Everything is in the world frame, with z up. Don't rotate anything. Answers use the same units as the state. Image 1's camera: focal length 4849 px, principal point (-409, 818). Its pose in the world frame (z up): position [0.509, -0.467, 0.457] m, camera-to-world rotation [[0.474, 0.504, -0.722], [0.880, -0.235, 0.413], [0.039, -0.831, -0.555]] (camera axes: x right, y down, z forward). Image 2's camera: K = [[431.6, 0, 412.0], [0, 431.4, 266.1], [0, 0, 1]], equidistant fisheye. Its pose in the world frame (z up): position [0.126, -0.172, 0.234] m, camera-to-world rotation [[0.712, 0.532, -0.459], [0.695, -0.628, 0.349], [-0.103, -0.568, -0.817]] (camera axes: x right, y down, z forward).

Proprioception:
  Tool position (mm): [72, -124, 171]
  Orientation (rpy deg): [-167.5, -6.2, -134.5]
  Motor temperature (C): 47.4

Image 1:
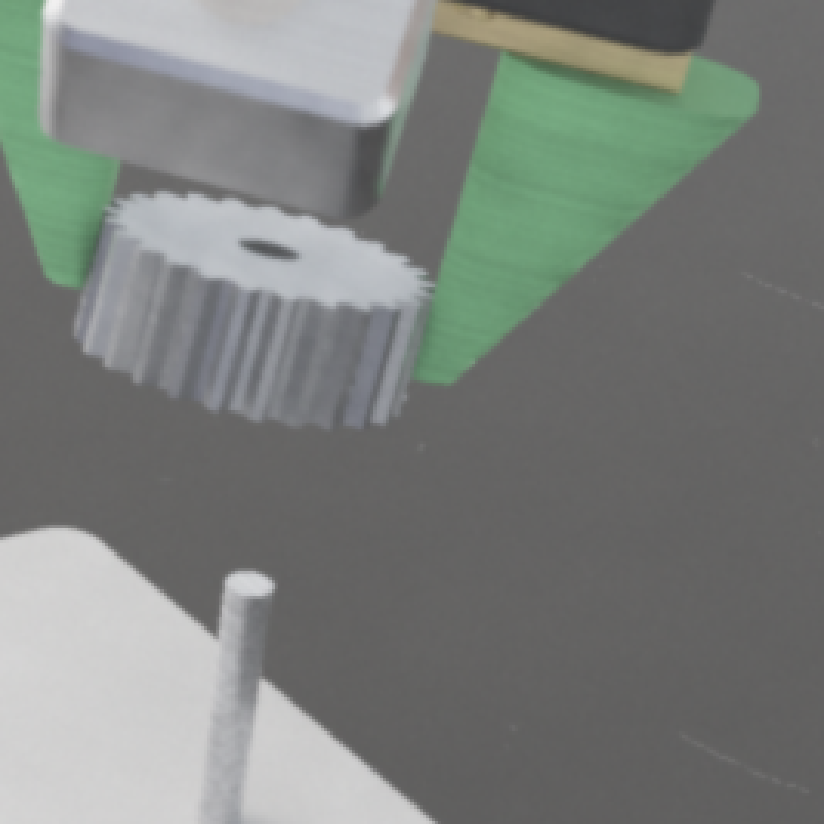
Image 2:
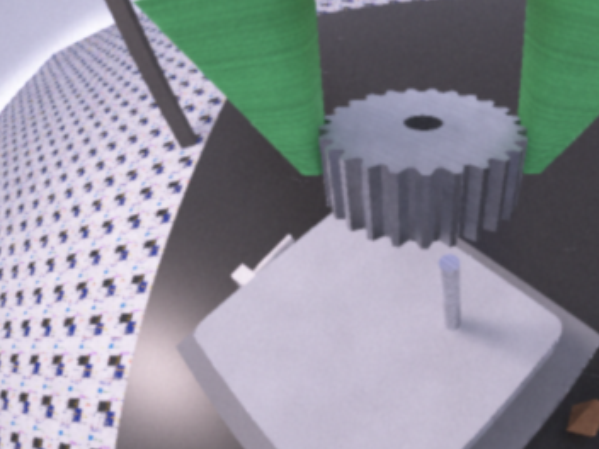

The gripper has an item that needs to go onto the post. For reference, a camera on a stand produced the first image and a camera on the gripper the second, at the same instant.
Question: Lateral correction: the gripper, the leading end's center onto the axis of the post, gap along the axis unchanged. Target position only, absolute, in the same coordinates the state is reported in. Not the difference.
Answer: [75, -120, 171]
